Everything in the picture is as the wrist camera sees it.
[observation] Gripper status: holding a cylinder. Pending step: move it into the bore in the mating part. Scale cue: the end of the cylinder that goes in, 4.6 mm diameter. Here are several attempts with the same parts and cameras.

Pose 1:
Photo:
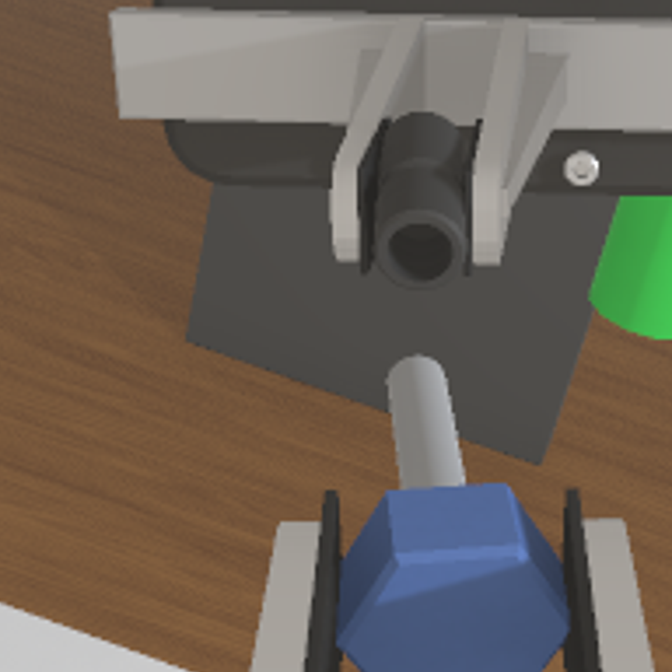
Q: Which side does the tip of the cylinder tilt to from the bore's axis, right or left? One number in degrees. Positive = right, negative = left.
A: -6
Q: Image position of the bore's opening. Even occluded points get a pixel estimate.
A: x=419, y=252
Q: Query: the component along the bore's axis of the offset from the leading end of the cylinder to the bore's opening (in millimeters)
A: 23.8

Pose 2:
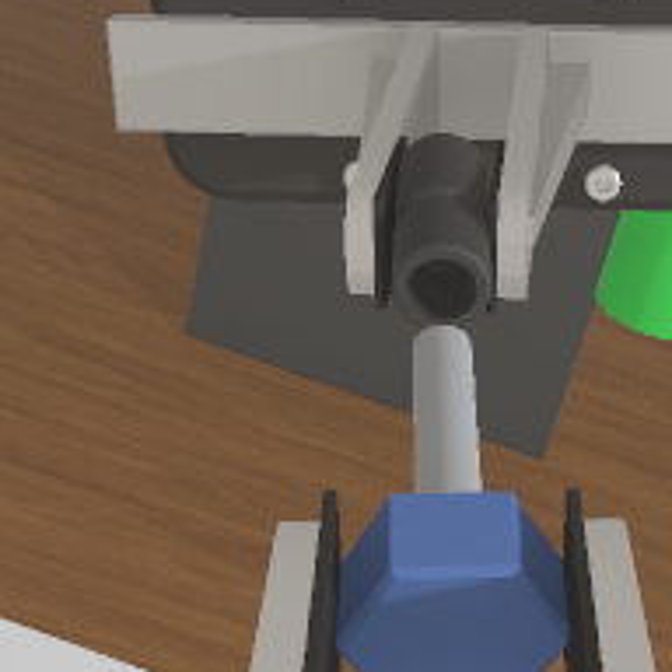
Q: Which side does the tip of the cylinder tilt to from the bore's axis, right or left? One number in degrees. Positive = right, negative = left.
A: -2
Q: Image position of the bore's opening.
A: x=441, y=290
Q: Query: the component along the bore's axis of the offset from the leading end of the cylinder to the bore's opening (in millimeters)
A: 12.5

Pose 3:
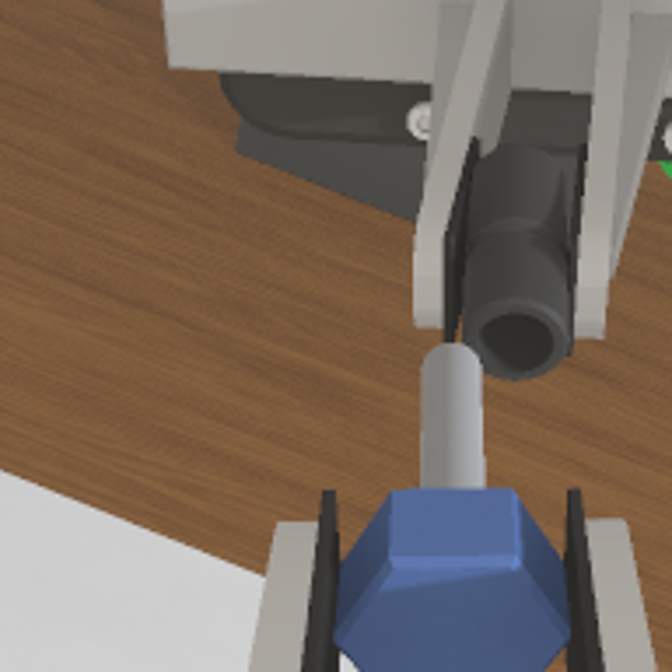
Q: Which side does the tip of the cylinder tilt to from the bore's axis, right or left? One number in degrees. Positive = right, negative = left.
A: -2
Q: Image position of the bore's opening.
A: x=515, y=343
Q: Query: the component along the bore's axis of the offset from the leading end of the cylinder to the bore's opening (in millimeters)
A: 2.3

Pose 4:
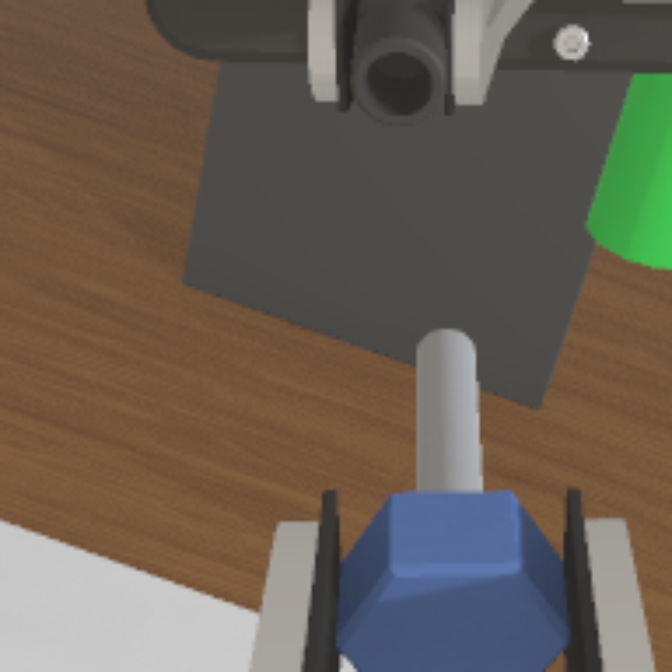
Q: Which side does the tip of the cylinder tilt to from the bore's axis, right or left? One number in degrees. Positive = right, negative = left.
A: -1
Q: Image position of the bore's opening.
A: x=398, y=84
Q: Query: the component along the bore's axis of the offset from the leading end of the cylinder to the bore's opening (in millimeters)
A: 29.2

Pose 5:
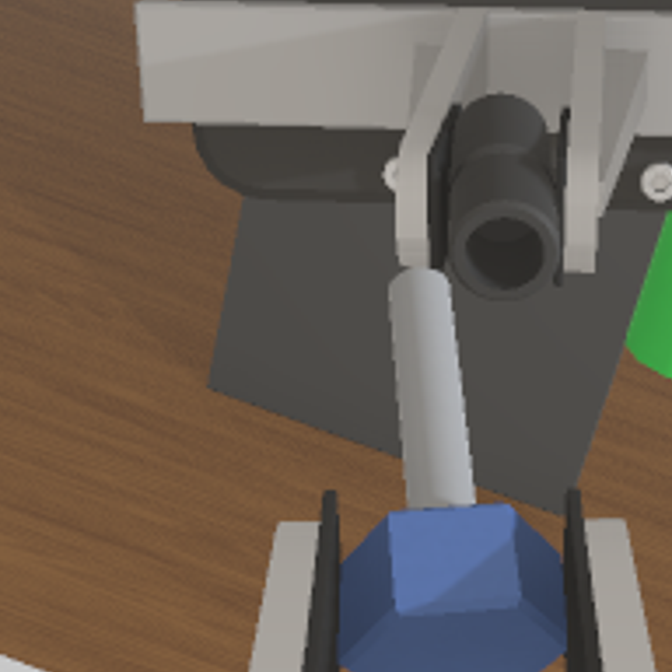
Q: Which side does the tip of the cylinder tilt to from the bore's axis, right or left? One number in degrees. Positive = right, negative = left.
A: -6
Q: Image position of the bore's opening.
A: x=504, y=254
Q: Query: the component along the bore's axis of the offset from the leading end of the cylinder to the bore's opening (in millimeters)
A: 3.0

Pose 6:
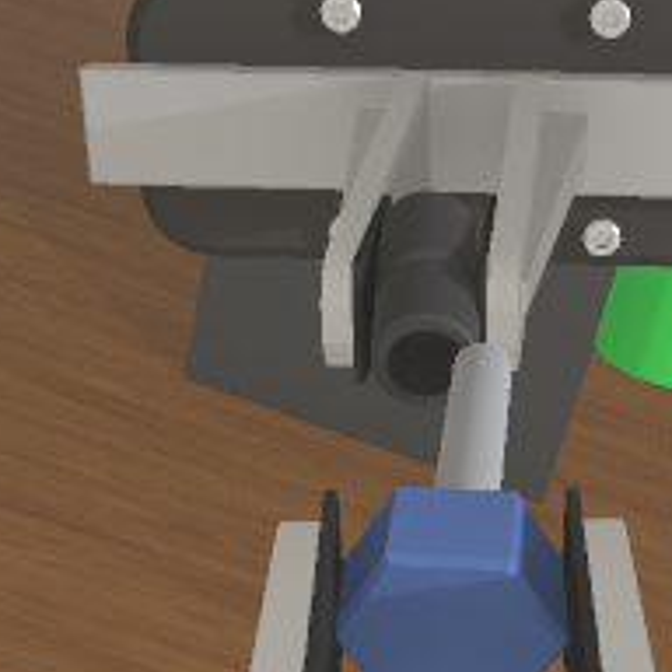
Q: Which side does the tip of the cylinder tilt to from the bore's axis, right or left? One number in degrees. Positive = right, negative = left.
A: 5
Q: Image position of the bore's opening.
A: x=425, y=363
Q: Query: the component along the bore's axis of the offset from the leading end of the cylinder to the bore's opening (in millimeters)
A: 0.3

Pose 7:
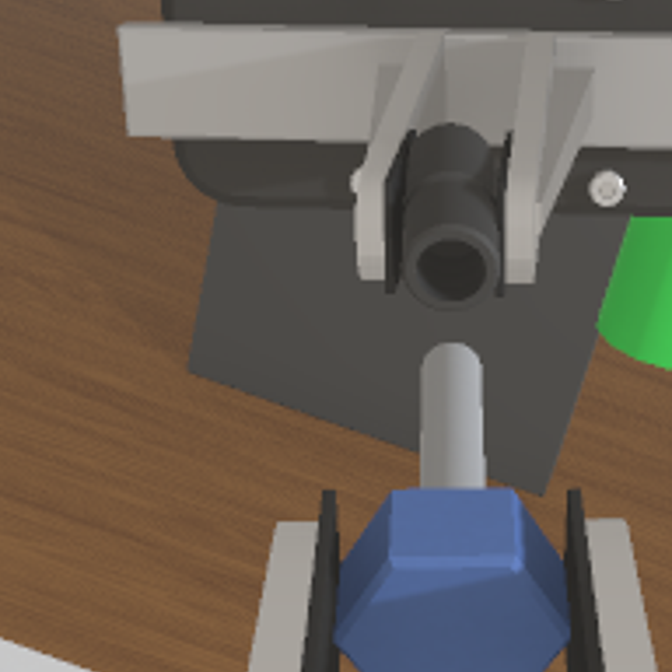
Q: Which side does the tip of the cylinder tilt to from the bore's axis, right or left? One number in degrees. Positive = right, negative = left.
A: 0
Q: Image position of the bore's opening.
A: x=451, y=270
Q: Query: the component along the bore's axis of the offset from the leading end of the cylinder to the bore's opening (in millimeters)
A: 15.2

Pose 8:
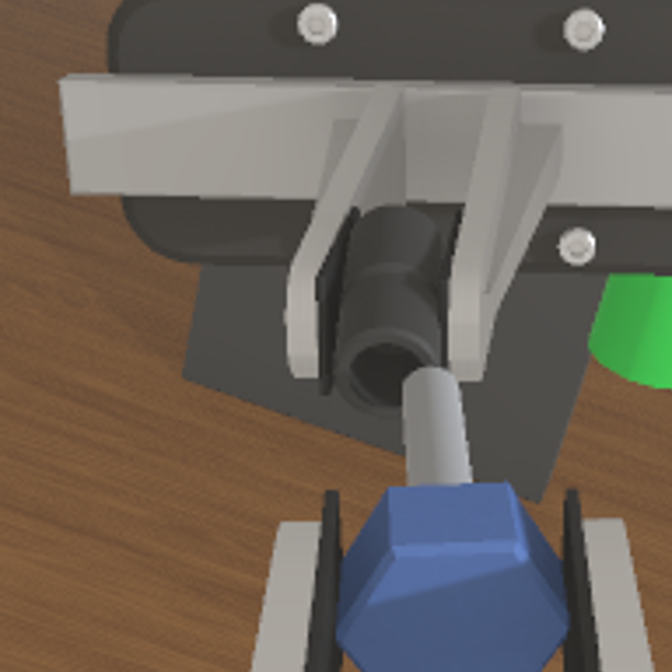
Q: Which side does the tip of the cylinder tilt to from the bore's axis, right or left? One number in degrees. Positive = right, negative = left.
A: -3
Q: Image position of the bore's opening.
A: x=387, y=376
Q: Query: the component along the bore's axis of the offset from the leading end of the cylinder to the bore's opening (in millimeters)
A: 1.8
